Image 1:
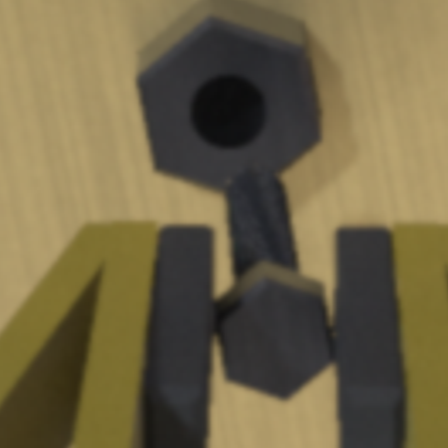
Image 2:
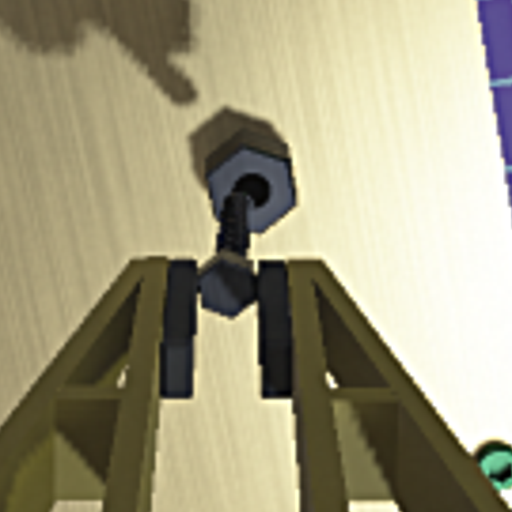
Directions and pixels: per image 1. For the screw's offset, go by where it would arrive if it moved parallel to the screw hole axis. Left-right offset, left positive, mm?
-1.5 mm
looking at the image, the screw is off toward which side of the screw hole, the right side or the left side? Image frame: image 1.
the right side
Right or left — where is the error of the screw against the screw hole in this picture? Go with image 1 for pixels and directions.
Right
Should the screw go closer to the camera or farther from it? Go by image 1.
Closer
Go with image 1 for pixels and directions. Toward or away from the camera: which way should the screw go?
Toward the camera
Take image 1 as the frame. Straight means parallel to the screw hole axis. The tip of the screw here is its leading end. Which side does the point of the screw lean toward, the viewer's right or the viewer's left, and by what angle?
The viewer's left, 3.0°
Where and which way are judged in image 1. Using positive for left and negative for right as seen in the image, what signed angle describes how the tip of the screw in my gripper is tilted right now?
3.0°
